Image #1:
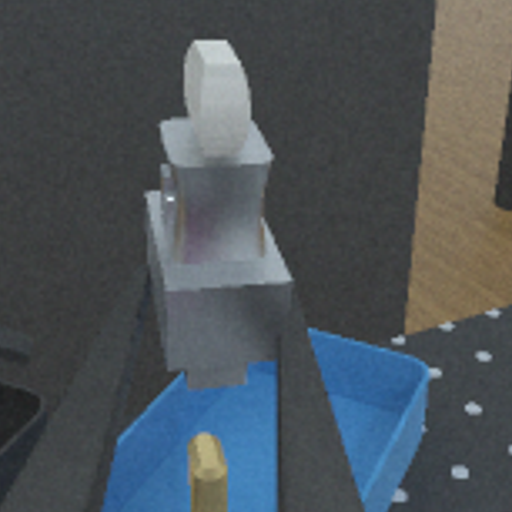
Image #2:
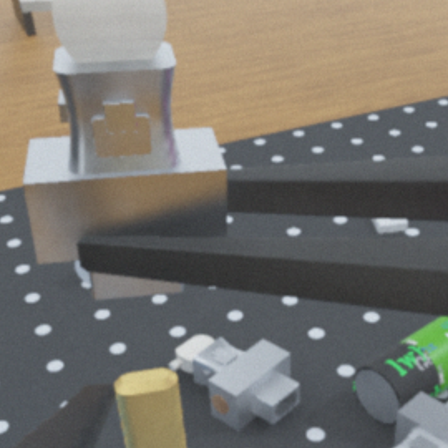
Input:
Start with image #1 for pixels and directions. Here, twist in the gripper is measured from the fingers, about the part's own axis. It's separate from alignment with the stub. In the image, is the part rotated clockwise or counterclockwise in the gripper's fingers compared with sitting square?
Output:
counterclockwise
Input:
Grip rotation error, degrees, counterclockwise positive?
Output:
+13°
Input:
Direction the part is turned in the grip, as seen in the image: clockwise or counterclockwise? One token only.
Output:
counterclockwise
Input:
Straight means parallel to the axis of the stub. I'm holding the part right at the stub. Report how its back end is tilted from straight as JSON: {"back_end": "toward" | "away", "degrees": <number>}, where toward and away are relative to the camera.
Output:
{"back_end": "toward", "degrees": 2}
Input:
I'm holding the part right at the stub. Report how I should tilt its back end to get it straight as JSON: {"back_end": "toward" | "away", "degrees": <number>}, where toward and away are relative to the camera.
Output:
{"back_end": "away", "degrees": 2}
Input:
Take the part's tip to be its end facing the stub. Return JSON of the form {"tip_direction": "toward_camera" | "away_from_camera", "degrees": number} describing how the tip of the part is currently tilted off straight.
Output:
{"tip_direction": "away_from_camera", "degrees": 2}
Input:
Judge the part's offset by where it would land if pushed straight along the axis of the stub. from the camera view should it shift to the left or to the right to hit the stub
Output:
to the left
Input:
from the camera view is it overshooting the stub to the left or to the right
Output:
to the right
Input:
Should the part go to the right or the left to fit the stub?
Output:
It should go to the left.
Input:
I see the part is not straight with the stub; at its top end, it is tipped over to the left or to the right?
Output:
It is tipped to the right.
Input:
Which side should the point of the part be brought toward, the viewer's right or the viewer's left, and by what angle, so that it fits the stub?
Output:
The viewer's right, 3°
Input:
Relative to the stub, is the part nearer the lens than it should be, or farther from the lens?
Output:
Nearer
